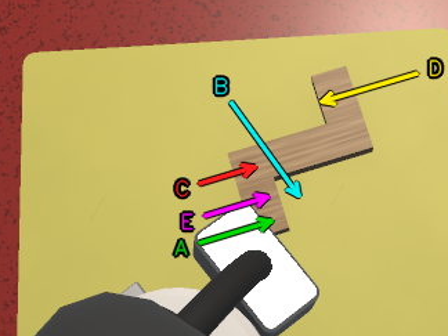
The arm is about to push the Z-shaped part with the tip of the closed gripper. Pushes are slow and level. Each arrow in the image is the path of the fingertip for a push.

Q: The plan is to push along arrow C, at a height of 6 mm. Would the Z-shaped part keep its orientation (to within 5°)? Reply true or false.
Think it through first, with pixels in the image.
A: The push goes from [200, 183] to [254, 167].
In the image, it goes mostly right.
The center of mass is at [300, 152].
The push's line passes through the center of mass.
Pushing right, through the center of mass, slides it with almost no turn.
Answer: true
